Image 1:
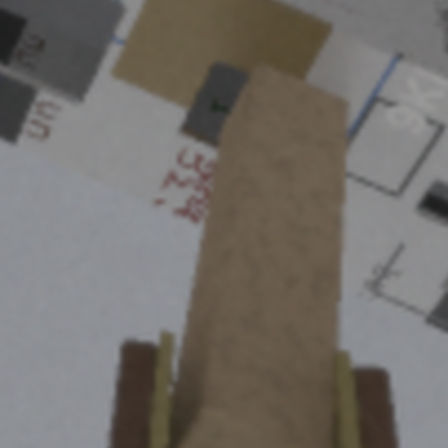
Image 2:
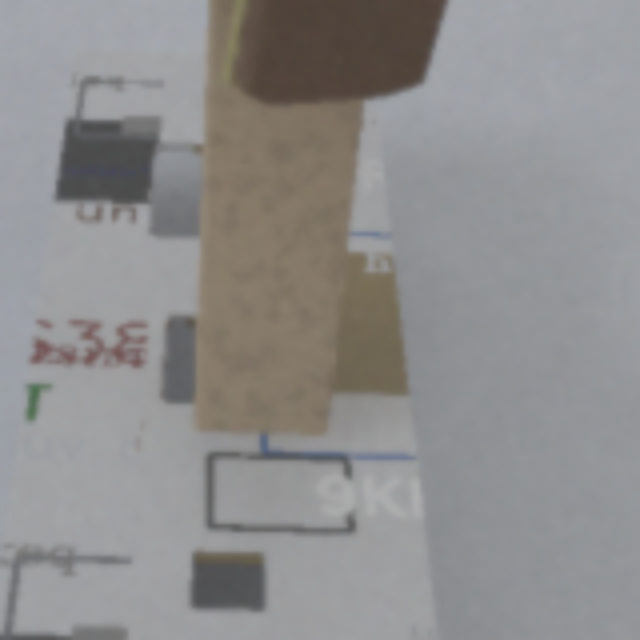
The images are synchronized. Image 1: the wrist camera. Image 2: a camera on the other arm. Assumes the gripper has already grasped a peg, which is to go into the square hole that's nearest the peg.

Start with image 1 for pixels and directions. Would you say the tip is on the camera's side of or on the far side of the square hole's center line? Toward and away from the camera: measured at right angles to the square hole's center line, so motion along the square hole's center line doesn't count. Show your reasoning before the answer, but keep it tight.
Image 1: tip at [284, 116], square hole at [242, 117]
Image 2: tip at [259, 390], square hole at [230, 359]
Let g be the gap along the axis, d the offset away from image 1's camera, and s the offset to the right in image 1
s ≈ 5.7 mm
In image 1 it looks -1.3 mm out along the axis: 0.64 g + 0.77 d - 0.02 s = -1.3
In image 2 it looks -3.2 mm out along the axis: 0.74 g - 0.21 d - 0.64 s = -3.2
Solving: g = 0.1 mm, d = -1.7 mm
Answer: camera's side
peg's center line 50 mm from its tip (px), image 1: [246, 431]
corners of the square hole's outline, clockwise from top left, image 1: [215, 60], [310, 101], [269, 171], [177, 132]
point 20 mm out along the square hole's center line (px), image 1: [225, 219]
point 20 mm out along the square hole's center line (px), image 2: [237, 214]
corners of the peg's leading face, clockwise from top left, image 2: [196, 345], [321, 348], [327, 438], [194, 434]
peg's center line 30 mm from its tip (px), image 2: [276, 162]
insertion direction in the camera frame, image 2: [-0.03, 0.76, 0.65]
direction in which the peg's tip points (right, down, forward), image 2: [-0.03, 0.76, 0.66]
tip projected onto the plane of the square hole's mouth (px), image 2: [259, 391]
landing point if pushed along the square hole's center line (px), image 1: [284, 115]

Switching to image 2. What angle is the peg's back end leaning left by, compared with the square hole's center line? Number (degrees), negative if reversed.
0
